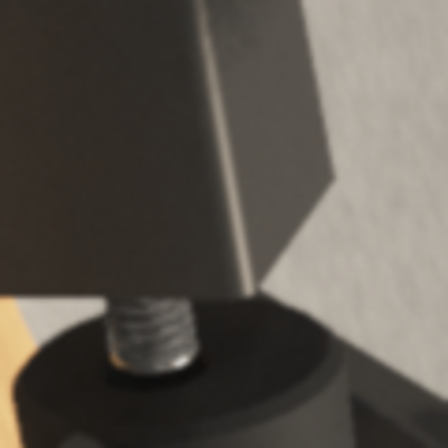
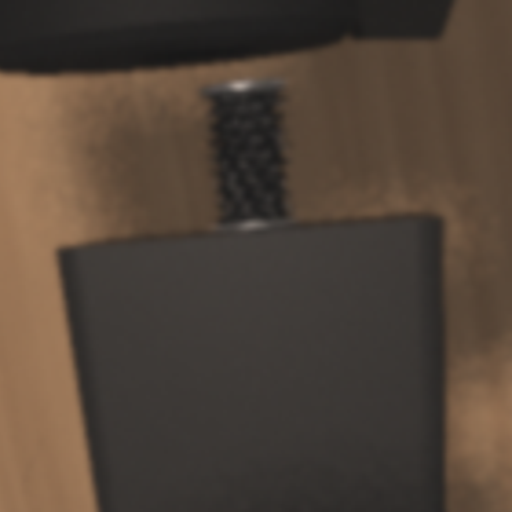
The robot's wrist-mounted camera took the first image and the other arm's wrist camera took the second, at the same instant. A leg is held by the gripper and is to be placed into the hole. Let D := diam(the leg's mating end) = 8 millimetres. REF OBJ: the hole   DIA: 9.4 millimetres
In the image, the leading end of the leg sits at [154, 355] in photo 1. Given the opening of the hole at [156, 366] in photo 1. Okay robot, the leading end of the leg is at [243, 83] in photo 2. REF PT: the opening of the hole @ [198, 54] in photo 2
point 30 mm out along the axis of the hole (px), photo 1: [110, 61]
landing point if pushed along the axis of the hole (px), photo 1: [158, 384]
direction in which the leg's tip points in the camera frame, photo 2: [-0.09, -0.99, -0.07]
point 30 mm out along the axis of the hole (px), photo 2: [228, 406]
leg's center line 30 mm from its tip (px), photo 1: [107, 39]
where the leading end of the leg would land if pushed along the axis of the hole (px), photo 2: [240, 48]
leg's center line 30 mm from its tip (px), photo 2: [272, 439]
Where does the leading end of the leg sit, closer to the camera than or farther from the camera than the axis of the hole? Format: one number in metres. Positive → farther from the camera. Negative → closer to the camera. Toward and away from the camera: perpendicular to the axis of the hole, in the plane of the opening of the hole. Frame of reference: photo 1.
-0.0039
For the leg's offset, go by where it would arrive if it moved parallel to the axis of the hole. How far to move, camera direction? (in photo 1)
3.9 mm away from the camera.
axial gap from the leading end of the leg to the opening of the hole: 0.0029 m
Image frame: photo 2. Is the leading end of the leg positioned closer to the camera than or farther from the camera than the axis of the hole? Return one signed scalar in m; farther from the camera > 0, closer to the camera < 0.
-0.0017
